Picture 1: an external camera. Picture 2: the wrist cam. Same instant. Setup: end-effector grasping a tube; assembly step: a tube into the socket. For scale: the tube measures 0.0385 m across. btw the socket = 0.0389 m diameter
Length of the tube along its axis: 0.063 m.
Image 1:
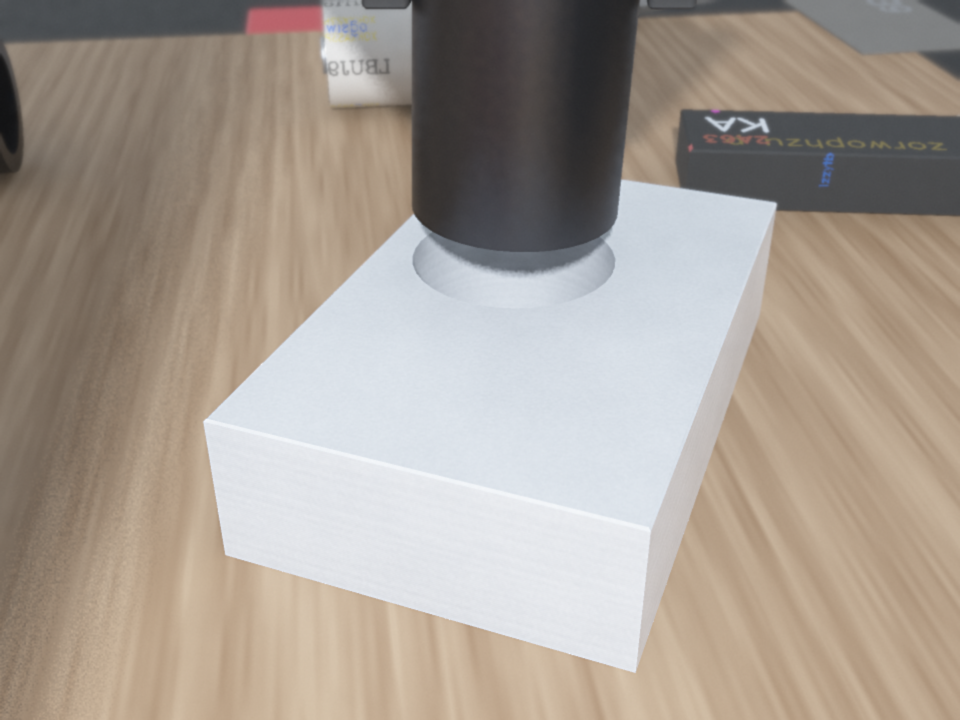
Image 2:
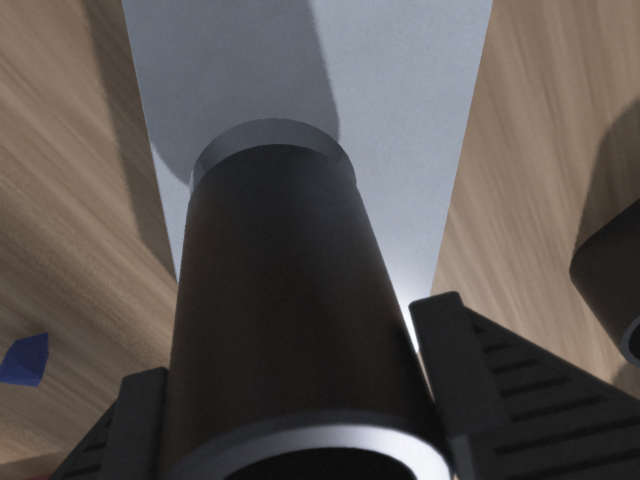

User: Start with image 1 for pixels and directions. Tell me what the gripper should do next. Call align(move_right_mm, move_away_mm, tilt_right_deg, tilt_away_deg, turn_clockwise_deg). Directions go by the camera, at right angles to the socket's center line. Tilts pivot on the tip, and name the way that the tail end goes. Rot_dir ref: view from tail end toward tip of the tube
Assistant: align(0.0, 0.2, -2, -1, 0)
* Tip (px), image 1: [514, 205]
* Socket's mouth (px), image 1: [513, 257]
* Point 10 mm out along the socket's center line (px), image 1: [514, 209]
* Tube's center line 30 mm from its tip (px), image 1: [522, 46]
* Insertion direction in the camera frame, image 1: [0.00, 0.84, 0.54]
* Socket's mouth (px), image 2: [274, 194]
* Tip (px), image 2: [276, 223]
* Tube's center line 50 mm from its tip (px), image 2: [300, 423]
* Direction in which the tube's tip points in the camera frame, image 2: [-0.14, -0.61, 0.78]
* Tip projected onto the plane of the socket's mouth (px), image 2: [274, 195]
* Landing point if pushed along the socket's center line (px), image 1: [513, 257]
